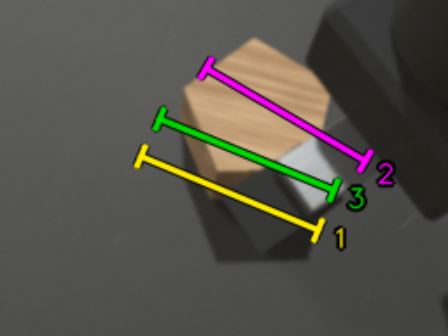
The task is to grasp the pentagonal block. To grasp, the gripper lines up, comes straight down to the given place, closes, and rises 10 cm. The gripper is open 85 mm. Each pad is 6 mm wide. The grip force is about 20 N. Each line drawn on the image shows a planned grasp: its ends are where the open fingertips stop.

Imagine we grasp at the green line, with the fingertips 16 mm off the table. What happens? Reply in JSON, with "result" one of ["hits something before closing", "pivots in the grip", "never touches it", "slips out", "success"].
{"result": "success"}
